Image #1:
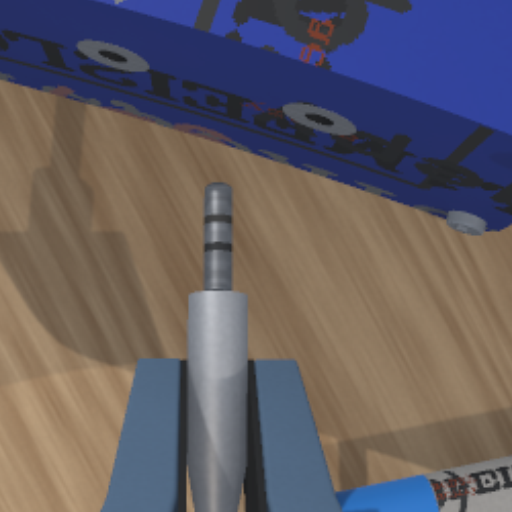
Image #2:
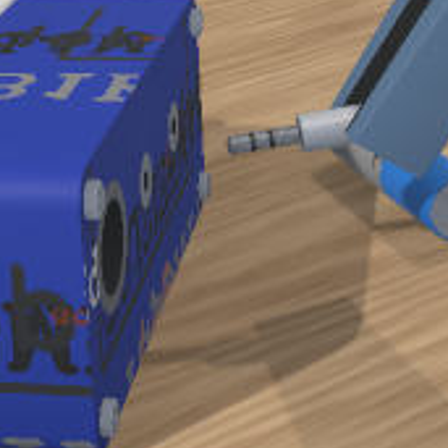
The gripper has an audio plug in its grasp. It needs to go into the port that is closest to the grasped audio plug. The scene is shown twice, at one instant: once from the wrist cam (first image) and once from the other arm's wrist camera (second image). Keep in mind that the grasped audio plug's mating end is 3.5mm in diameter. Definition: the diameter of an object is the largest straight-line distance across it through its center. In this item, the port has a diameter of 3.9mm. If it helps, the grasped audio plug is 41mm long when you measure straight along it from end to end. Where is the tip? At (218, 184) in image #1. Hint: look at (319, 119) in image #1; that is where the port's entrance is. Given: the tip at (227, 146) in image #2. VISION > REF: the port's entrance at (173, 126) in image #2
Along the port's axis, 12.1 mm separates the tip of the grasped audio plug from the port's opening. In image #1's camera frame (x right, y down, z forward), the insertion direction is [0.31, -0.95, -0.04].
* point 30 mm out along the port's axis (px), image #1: (246, 345)
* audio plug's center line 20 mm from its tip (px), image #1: (217, 344)
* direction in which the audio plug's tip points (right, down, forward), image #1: [0.01, -1.00, 0.05]
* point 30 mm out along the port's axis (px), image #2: (327, 129)
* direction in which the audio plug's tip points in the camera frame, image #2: [-0.98, 0.16, -0.09]
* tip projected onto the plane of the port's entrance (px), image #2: (164, 145)
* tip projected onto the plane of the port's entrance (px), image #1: (247, 96)
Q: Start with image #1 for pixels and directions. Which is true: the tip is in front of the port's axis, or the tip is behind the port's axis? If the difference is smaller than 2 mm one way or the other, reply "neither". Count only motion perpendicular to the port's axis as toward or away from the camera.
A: neither
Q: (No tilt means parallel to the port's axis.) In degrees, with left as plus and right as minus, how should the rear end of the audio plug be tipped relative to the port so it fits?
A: +17°
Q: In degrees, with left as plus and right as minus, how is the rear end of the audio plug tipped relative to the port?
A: -17°
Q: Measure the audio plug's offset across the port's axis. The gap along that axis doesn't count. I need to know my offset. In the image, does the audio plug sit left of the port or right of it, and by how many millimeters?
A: Left of it, 9.4 mm
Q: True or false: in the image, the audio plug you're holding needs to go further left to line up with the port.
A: False
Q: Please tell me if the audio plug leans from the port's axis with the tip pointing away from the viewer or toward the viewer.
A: away
